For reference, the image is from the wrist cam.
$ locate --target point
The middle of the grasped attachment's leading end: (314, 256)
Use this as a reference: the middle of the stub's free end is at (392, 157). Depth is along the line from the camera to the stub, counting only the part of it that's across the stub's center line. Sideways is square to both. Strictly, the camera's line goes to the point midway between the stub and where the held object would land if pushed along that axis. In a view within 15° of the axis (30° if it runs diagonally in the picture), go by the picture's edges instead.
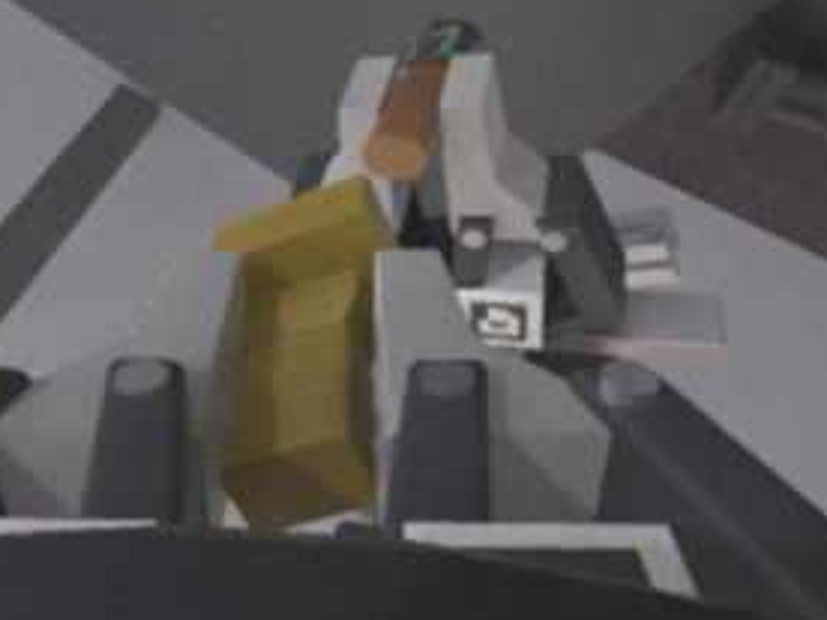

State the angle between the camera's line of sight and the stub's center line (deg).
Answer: 25.2°

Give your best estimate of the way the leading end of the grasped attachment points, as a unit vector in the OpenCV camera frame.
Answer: [0.03, -0.49, 0.87]

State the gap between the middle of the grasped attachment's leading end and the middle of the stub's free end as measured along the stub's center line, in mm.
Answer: 27.9 mm

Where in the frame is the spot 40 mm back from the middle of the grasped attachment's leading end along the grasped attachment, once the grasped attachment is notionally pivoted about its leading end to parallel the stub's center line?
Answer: (199, 458)

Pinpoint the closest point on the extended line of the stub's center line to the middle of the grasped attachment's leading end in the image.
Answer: (352, 238)

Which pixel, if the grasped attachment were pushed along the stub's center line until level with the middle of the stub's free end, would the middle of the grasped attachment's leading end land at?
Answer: (361, 175)

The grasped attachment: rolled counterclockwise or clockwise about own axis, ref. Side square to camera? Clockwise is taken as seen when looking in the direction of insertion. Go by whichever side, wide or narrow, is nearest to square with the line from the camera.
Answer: counterclockwise

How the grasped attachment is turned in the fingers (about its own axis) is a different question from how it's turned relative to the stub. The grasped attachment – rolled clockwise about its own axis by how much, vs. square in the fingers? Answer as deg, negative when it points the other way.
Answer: -21.3

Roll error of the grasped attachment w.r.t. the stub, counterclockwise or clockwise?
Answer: counterclockwise

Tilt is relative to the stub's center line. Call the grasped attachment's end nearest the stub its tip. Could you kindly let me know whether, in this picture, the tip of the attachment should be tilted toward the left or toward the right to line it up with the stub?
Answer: The tip should be tilted toward the right.

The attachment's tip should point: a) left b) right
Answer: b

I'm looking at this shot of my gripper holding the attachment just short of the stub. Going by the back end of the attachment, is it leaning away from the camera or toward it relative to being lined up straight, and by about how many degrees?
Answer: Toward the camera, 6.8°

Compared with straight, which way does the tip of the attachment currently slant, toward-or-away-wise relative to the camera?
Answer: Away from the camera

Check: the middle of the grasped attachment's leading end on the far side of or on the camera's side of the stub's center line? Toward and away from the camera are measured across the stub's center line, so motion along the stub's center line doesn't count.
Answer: far side

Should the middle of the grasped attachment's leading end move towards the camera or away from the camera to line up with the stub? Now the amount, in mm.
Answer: towards, 5.5 mm
